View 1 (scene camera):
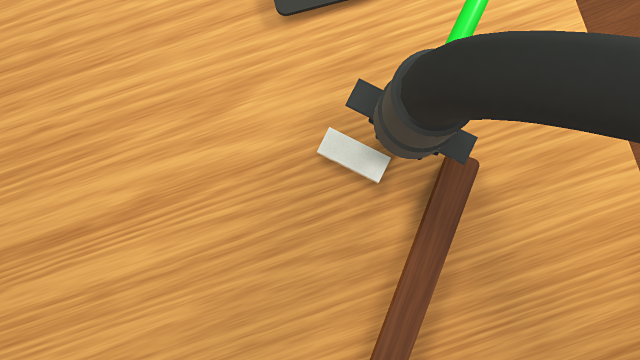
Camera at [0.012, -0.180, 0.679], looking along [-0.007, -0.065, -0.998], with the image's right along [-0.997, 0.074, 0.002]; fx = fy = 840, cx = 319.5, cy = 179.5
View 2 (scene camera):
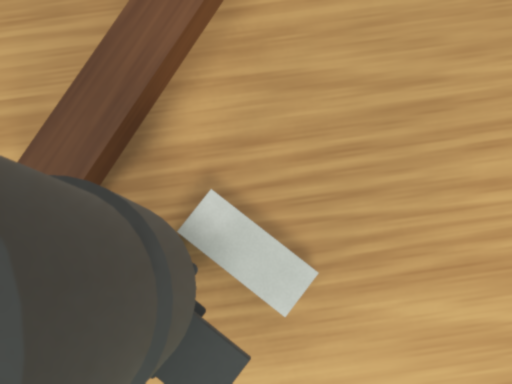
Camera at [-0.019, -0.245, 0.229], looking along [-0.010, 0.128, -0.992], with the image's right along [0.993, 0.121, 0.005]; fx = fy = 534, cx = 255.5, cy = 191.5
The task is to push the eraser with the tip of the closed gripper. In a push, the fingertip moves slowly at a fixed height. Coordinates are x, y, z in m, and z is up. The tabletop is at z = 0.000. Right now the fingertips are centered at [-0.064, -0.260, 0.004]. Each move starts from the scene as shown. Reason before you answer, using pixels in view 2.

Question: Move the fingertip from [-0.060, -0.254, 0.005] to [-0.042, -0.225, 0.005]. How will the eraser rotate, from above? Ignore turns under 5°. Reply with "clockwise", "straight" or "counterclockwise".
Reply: Center of mass: [247, 252]
Path: [152, 270] to [203, 205]
Looking along the push, its line passes 0.027 m left of the center of mass.
Pushing on the left turns it clockwise.
Answer: clockwise

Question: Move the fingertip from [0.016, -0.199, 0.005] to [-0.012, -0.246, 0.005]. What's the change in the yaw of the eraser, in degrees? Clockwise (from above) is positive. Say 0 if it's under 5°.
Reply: Center of mass: [247, 252]
Path: [348, 161] to [267, 265]
Looking along the push, its line passes 0.010 m left of the center of mass.
Pushing on the left turns it clockwise.
Answer: 30

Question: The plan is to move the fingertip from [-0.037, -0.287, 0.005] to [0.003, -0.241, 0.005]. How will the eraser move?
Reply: Center of mass: [247, 252]
Path: [195, 357] to [305, 258]
Looking along the push, its line passes 0.018 m right of the center of mass.
Pushing on the right turns it counterclockwise.
Answer: It slides, and turns counterclockwise by about 55° (seen from above).

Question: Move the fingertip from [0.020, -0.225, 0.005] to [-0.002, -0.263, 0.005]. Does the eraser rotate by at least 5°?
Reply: Center of mass: [247, 252]
Path: [350, 224] to [287, 308]
Looking along the push, its line passes 0.027 m left of the center of mass.
Pushing on the left turns it clockwise.
Answer: Yes.

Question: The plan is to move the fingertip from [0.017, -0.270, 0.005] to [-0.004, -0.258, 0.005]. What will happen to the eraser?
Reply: Center of mass: [247, 252]
Path: [331, 332] to [285, 295]
Looking along the push, its line passes 0.004 m left of the center of mass.
That leaves almost no lever to turn it.
Answer: It slides along with almost no turn.

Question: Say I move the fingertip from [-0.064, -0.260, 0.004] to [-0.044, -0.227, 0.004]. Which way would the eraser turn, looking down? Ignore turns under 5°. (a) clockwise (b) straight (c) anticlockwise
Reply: Center of mass: [247, 252]
Path: [139, 283] to [197, 210]
Looking along the push, its line passes 0.027 m left of the center of mass.
Pushing on the left turns it clockwise.
Answer: a
